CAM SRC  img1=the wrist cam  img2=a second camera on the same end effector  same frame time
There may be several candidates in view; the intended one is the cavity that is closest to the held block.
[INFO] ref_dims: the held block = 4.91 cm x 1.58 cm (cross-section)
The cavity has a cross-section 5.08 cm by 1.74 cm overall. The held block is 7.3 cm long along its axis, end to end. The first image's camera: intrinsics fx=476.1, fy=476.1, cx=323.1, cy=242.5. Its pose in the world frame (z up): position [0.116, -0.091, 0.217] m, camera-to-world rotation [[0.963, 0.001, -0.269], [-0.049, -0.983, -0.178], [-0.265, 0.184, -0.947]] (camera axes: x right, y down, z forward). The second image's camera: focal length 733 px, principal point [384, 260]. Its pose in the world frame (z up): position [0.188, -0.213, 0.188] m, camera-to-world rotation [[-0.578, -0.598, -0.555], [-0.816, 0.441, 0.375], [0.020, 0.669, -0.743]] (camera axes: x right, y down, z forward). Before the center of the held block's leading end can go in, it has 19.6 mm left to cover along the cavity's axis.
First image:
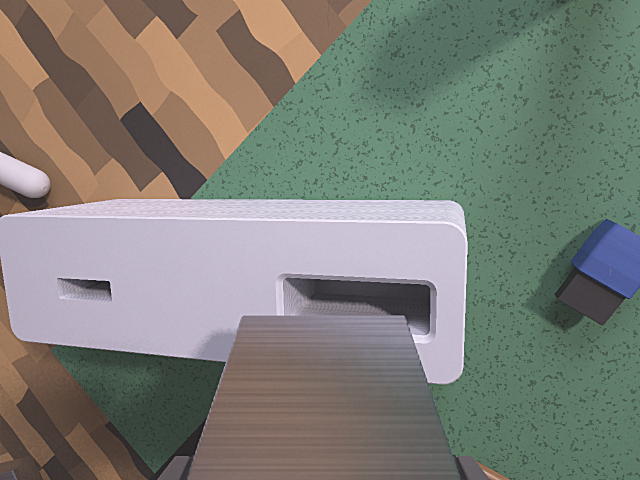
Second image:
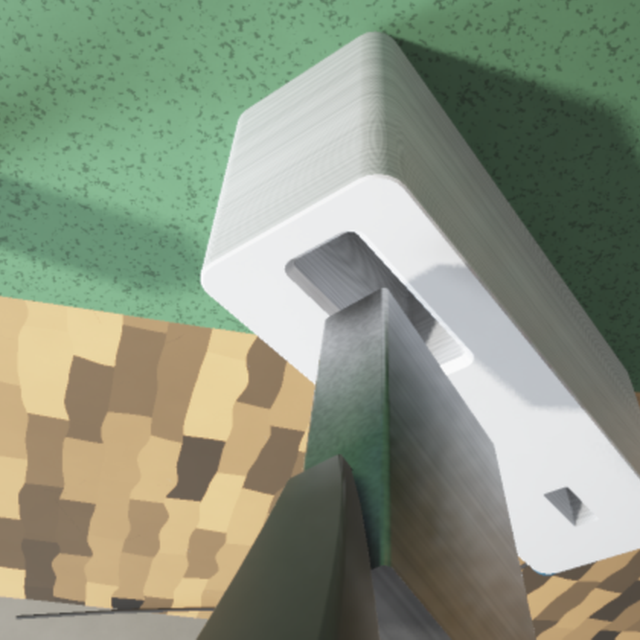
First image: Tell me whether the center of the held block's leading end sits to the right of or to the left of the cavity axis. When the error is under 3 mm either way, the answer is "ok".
Left
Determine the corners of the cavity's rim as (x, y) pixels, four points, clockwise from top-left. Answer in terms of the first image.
[280, 278], [430, 286], [429, 338], [282, 326]
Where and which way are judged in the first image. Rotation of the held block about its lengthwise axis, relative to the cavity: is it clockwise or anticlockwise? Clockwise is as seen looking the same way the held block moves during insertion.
Clockwise
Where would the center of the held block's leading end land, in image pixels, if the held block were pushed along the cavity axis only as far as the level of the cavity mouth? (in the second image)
[409, 322]
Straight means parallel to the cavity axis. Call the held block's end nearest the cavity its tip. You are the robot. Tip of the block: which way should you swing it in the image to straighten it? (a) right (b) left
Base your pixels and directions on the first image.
a
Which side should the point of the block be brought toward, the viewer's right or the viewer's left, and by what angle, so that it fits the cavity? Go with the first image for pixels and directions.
The viewer's right, 15°
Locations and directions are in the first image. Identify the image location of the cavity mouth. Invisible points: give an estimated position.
[352, 307]
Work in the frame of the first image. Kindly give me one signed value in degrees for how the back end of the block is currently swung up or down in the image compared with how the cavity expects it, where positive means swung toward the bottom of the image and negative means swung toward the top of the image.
+8°
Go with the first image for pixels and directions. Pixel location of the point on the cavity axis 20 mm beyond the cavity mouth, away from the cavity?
[338, 328]
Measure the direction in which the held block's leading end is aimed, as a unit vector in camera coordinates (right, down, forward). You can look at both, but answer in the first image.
[0.00, -0.33, 0.94]
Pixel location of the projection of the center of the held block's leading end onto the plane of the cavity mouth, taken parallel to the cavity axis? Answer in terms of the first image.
[338, 317]
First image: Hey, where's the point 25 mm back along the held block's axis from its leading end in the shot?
[323, 390]
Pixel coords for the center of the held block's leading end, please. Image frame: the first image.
[323, 338]
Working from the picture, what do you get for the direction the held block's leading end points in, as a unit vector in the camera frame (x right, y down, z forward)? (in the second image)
[0.00, -0.42, 0.91]
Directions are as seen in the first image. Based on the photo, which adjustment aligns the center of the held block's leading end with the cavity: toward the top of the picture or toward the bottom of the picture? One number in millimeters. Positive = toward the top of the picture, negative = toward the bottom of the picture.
+3.9
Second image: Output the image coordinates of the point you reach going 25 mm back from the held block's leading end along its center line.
[417, 461]
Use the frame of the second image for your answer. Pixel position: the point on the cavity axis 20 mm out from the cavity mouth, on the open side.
[386, 383]
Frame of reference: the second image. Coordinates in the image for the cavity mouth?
[384, 316]
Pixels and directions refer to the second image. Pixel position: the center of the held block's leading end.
[413, 386]
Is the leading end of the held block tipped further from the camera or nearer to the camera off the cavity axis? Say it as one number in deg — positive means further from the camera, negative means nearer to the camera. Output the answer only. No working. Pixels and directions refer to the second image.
+17
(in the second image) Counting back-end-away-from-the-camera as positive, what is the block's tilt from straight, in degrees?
-17 degrees
